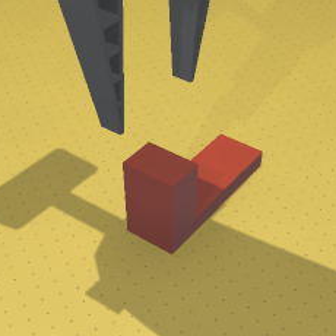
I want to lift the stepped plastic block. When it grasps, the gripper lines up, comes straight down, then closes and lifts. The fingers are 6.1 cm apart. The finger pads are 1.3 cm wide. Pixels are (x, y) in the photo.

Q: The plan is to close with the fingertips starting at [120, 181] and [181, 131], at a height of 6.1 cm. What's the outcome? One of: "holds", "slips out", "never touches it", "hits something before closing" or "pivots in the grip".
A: never touches it
